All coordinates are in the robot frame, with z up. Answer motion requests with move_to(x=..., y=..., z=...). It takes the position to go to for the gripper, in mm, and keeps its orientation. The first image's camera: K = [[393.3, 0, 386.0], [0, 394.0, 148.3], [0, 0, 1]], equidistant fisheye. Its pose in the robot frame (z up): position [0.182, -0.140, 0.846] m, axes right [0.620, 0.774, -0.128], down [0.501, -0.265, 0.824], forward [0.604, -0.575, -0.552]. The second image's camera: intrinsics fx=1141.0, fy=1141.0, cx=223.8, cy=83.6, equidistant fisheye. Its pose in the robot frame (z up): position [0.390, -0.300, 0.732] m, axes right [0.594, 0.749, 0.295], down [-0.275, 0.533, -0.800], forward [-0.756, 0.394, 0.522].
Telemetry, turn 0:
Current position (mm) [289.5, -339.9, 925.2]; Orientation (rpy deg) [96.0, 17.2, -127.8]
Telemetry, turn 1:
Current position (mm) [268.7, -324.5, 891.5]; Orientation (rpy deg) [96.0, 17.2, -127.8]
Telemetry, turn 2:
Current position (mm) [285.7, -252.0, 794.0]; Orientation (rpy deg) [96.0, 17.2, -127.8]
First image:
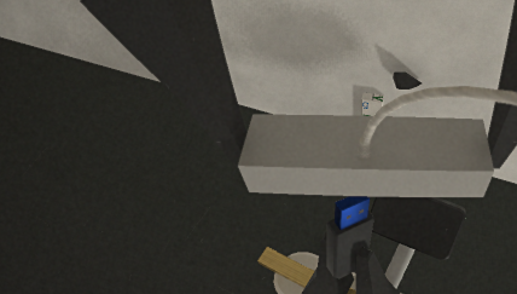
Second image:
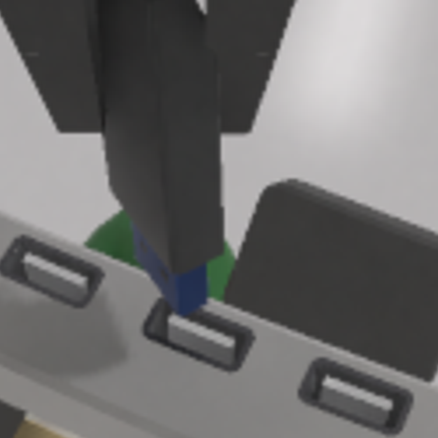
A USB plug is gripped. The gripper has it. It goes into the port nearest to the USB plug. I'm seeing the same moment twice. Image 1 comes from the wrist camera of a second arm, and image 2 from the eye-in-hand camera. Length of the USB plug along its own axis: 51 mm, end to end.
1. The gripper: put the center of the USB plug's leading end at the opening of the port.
move_to(x=282.1, y=-243.5, z=790.8)
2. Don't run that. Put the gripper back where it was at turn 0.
move_to(x=289.5, y=-339.9, z=925.2)
